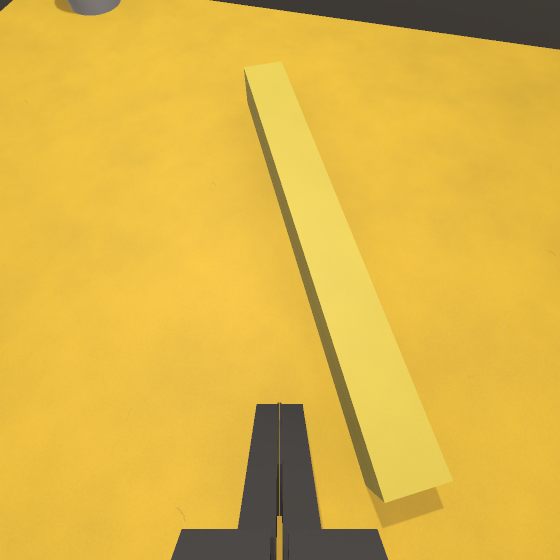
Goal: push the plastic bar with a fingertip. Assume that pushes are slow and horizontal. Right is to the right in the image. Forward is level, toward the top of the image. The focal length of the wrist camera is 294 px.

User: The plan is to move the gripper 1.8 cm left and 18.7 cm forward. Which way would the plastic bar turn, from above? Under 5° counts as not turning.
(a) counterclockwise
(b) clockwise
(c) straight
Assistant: c
